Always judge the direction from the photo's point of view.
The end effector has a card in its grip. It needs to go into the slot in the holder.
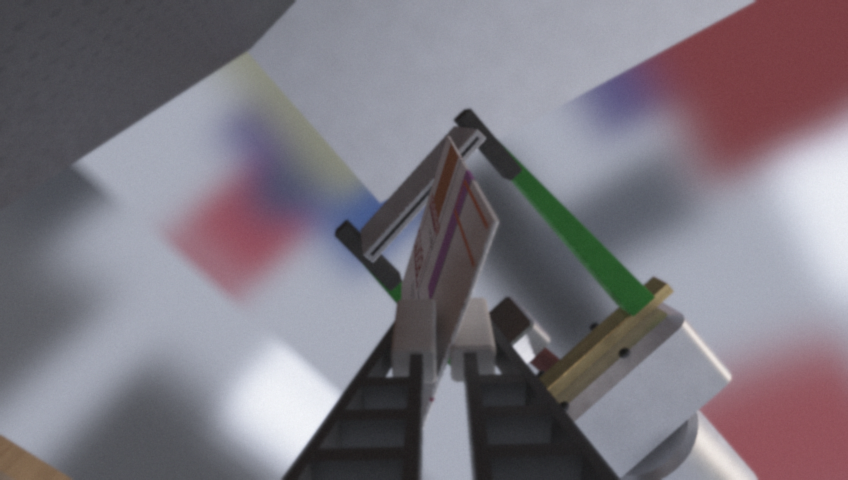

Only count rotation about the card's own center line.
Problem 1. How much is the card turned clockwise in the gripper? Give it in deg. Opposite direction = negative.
18.7
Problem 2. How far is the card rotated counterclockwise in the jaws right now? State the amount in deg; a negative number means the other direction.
-18.7
